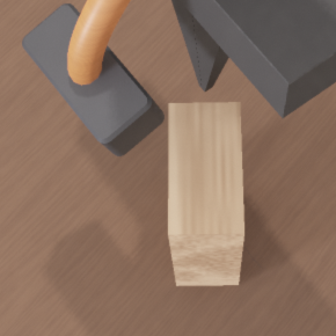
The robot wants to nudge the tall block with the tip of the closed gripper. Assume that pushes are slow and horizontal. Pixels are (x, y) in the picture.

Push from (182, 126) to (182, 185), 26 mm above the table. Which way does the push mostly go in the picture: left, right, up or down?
down

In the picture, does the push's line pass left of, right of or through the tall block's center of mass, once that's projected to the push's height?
Left of it

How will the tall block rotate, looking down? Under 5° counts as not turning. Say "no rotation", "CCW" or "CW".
CCW
